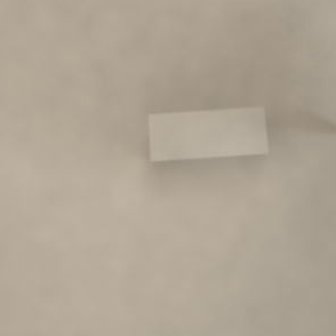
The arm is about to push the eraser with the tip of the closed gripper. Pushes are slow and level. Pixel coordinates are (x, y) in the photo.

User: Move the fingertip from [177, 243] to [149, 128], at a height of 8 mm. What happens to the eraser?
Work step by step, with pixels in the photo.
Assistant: In the photo, it goes mostly up.
The center of mass is at [207, 134].
The push's line passes left of the center of mass.
Pushing up, left of the center of mass, turns it clockwise.
Answer: It slides, and turns clockwise by about 25° (seen from above).
